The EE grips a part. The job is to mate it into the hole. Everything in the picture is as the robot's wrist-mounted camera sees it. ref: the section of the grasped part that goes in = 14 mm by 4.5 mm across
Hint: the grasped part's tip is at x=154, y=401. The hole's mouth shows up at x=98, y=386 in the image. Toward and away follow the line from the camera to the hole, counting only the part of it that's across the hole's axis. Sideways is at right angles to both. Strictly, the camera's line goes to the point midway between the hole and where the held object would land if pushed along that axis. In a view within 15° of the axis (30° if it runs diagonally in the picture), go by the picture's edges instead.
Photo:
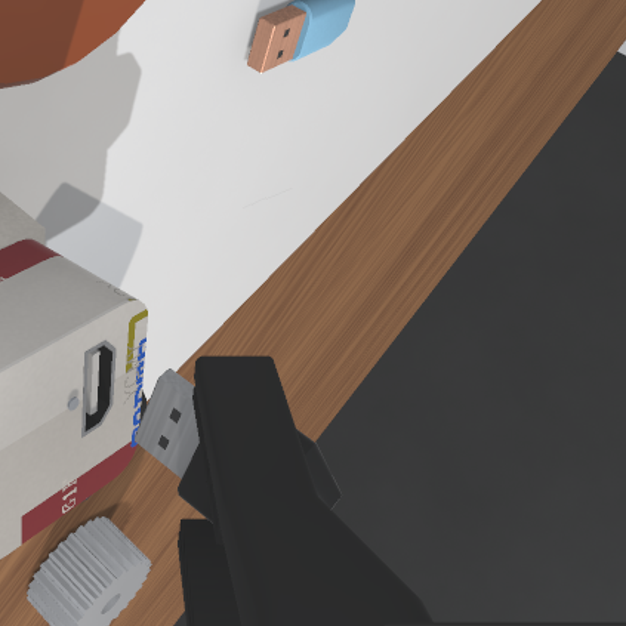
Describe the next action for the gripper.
Swing the part's back end 4.3 degrees up in the image and 15.4 degrees toward the camera, pivoting on its tip. Move the part 2.6 mm down in the image. Then push it straight in.
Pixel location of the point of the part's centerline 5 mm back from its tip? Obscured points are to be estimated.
x=183, y=423
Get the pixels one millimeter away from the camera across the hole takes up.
3.7
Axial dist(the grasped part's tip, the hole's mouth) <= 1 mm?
No
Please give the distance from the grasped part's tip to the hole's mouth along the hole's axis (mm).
9.0 mm
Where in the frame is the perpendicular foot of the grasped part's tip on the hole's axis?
x=144, y=417
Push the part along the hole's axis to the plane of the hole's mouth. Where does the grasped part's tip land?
x=108, y=370
